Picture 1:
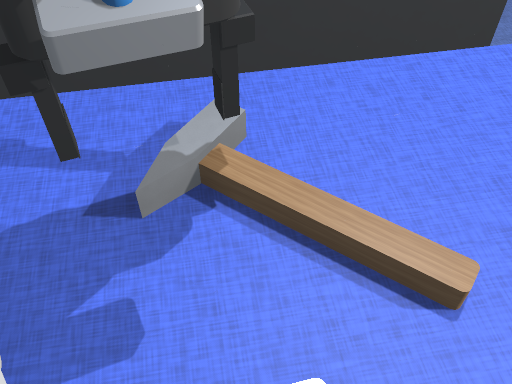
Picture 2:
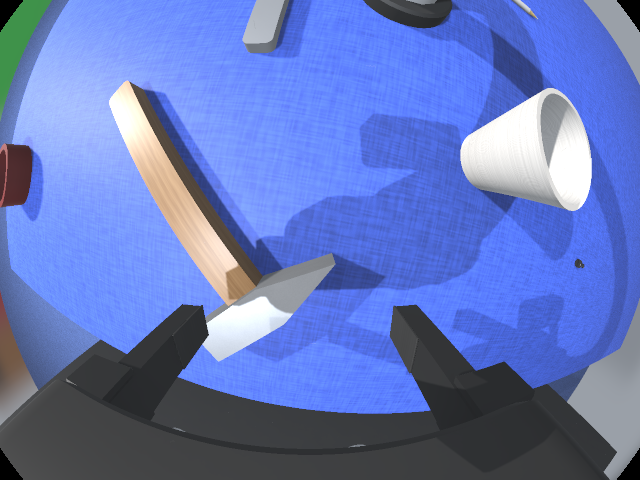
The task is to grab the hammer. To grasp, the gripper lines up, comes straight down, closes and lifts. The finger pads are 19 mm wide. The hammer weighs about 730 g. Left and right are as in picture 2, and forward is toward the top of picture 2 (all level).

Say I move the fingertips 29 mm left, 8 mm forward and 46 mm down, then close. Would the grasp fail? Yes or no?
Yes

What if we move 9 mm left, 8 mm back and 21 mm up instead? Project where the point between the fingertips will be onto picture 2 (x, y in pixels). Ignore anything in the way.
(273, 362)

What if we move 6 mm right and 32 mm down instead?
(308, 300)

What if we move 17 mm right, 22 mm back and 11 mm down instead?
(327, 346)

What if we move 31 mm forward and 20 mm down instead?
(296, 257)

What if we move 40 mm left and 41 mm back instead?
(234, 377)

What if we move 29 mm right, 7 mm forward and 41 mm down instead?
(343, 284)

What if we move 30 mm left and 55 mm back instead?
(253, 393)
